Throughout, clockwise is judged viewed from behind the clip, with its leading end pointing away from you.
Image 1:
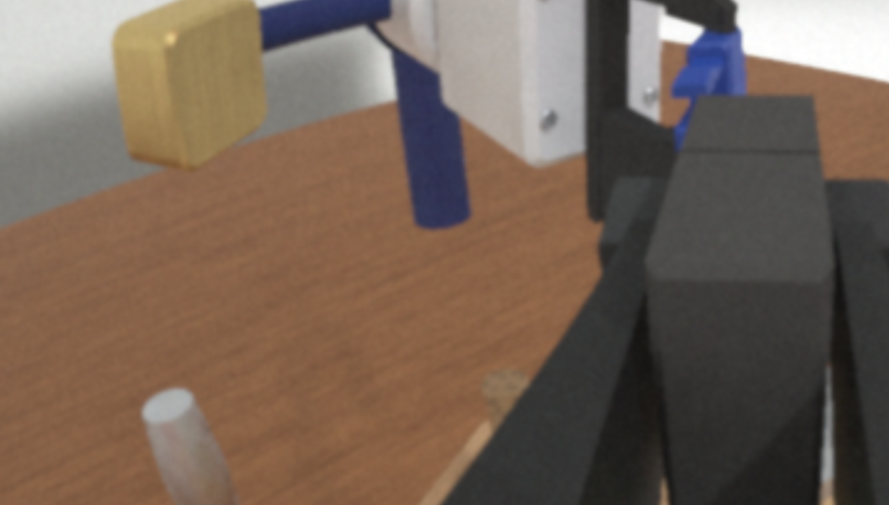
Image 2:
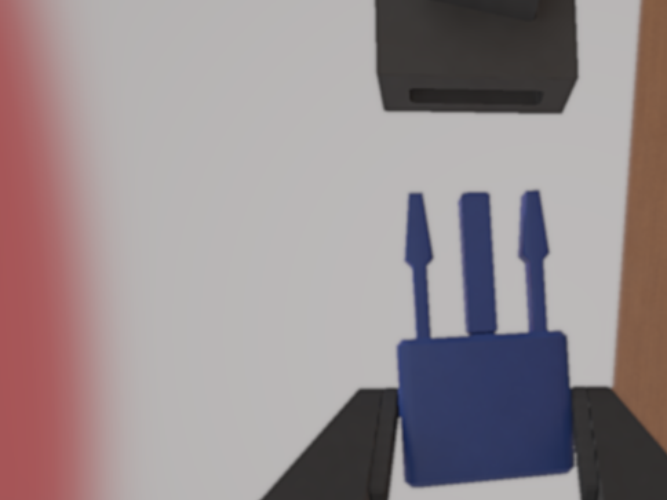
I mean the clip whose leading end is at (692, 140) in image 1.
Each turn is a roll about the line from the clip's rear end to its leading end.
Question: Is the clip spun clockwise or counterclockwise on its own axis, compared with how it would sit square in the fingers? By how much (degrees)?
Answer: 7.2 degrees clockwise
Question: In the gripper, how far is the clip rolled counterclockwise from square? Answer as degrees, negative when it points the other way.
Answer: -7.2
